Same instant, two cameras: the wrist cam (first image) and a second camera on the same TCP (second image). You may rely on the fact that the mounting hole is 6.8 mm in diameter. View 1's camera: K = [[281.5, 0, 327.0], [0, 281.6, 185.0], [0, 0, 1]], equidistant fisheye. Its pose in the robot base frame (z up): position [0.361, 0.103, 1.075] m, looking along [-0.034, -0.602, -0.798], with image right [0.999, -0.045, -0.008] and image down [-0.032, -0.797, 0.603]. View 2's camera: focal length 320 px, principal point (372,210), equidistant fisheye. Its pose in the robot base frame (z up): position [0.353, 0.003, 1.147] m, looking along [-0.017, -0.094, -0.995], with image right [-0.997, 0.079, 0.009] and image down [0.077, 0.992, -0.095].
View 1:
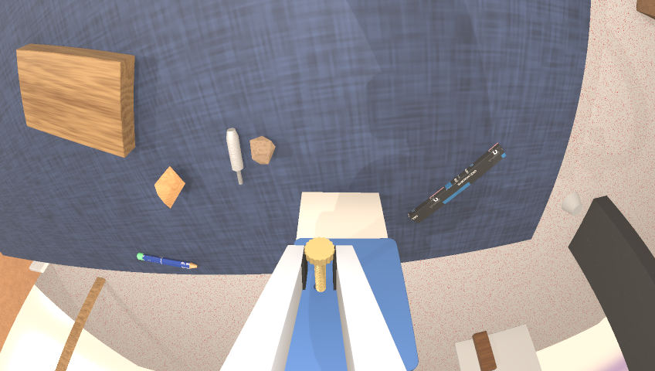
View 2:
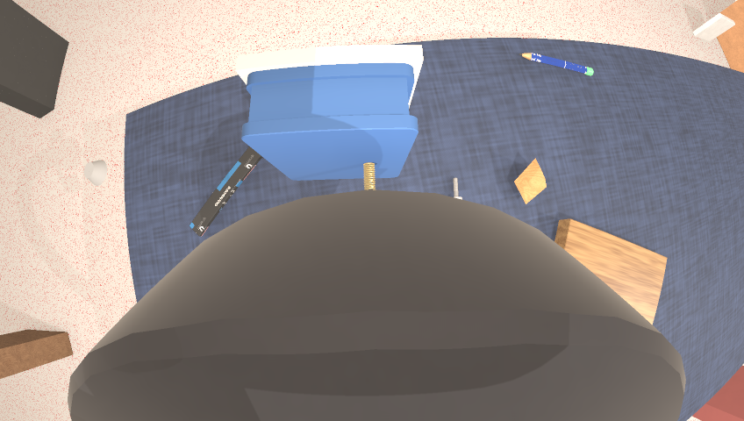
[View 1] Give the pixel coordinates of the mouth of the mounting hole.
(319,286)
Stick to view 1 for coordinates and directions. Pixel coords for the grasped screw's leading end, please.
(320,287)
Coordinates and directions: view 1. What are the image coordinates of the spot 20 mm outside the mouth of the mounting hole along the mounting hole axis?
(319,266)
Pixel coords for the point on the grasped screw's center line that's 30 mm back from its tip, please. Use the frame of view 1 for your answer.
(319,256)
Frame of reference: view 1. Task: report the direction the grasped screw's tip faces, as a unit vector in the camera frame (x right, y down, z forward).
[0.00, 0.79, 0.62]
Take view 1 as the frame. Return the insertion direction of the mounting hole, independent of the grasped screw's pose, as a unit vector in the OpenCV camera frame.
[-0.01, 0.80, 0.60]
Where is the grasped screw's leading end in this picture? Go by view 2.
(368,163)
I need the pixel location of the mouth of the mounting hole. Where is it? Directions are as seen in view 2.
(370,163)
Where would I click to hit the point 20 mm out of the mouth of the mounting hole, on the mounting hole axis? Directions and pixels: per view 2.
(371,202)
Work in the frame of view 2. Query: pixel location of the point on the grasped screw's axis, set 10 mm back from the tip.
(369,183)
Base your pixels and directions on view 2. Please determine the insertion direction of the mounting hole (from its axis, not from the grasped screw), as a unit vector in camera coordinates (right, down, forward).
[-0.03, -1.00, 0.09]
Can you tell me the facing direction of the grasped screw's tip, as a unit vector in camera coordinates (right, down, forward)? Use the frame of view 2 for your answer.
[-0.03, -0.99, 0.11]
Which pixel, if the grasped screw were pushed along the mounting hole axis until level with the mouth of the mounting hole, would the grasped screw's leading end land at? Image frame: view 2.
(368,163)
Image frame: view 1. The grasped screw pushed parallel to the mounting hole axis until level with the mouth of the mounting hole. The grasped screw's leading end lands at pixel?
(320,288)
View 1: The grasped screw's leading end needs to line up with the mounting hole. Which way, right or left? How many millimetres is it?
left, 0.8 mm
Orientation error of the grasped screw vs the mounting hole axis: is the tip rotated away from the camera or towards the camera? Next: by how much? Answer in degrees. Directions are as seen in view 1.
away, 1°
